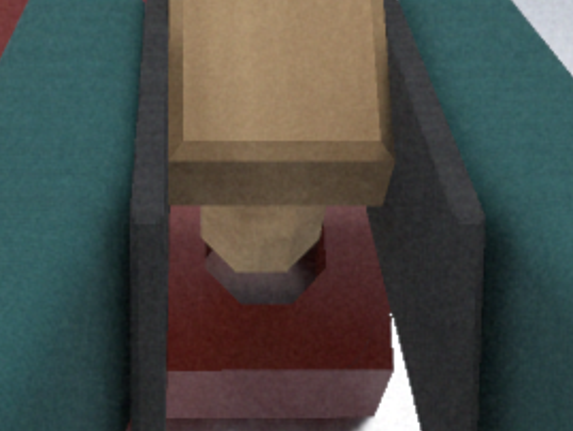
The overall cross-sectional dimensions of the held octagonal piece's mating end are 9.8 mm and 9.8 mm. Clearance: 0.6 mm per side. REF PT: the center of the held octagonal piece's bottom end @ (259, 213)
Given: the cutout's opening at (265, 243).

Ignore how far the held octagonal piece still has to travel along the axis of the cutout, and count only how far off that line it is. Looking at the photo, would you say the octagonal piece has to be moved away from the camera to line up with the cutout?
Yes

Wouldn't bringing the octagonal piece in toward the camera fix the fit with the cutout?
No

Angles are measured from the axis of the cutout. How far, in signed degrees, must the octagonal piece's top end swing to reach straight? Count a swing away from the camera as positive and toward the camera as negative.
-2.0°

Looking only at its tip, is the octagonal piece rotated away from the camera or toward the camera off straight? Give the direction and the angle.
Toward the camera, 2.0°

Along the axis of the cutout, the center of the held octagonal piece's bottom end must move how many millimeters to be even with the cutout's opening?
15.6 mm

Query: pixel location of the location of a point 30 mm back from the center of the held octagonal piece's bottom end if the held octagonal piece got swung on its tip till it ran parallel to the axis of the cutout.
(271, 78)

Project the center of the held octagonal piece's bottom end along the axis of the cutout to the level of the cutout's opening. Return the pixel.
(255, 266)

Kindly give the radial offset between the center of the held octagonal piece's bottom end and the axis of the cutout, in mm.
2.3 mm

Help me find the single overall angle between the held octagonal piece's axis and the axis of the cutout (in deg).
2.1 degrees
